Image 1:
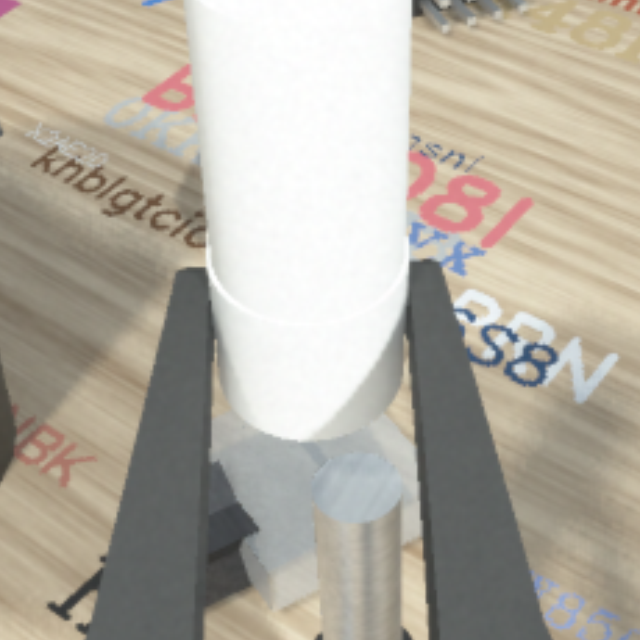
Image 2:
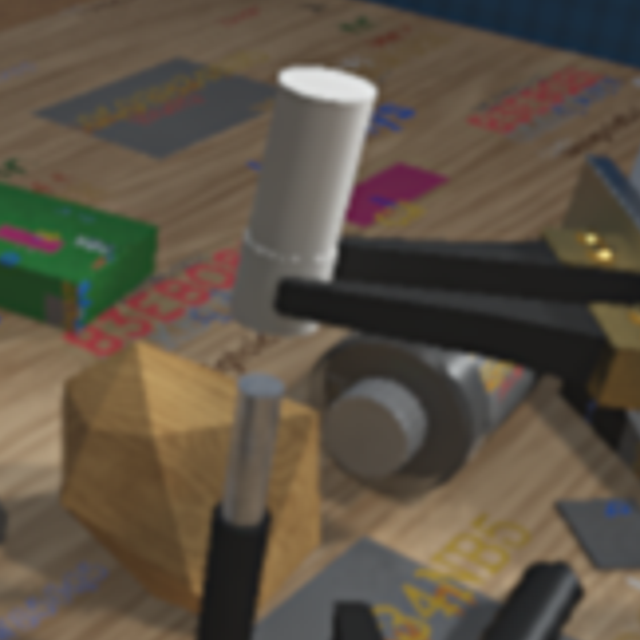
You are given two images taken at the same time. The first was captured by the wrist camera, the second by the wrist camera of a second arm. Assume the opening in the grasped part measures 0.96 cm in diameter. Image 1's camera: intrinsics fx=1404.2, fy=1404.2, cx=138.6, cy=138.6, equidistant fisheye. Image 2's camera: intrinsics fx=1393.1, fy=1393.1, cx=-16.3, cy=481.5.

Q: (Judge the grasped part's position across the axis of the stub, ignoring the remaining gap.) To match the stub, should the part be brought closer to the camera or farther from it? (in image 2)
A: Farther
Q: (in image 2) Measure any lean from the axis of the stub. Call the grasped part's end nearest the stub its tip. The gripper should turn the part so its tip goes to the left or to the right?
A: So the tip goes to the right.
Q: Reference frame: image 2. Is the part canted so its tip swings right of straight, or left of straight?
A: Left
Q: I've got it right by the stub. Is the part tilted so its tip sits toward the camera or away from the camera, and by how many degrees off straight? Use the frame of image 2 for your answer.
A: Tip toward the camera, 3°
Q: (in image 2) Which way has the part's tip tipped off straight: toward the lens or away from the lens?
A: Toward the lens, by 3°.
